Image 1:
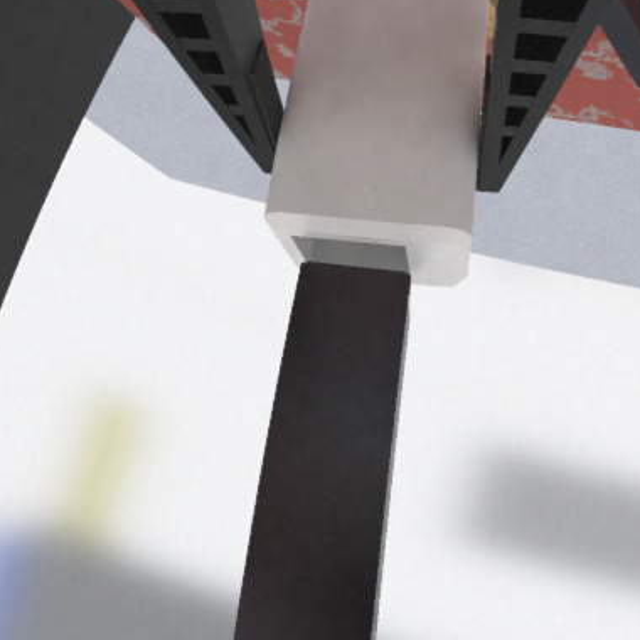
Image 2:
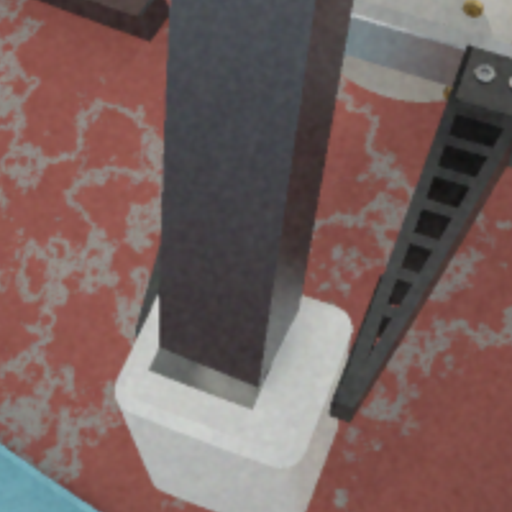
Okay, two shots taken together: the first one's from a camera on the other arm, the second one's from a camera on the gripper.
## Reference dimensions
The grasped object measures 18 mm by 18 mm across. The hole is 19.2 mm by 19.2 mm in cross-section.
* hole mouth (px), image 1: (353, 257)
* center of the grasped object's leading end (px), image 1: (359, 289)
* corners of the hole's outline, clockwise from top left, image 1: (289, 235), (405, 246), (410, 277), (309, 267)
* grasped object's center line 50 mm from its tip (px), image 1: (317, 582)
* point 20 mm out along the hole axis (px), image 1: (339, 370)
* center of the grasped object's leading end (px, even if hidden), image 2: (229, 331)
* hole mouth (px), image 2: (220, 342)
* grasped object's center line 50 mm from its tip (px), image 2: (251, 125)
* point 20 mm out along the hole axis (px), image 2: (214, 298)
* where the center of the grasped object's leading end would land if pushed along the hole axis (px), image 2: (231, 343)
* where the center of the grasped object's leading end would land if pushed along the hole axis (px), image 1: (362, 257)
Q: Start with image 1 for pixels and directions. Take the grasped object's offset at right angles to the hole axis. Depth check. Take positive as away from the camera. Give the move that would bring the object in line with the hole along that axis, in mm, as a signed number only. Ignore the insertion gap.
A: +1
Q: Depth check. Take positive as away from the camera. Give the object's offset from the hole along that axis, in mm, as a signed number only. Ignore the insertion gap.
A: -1
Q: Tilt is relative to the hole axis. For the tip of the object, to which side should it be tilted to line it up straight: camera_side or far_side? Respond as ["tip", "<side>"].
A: ["tip", "camera_side"]
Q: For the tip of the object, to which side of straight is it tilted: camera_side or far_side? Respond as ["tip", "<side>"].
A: ["tip", "far_side"]
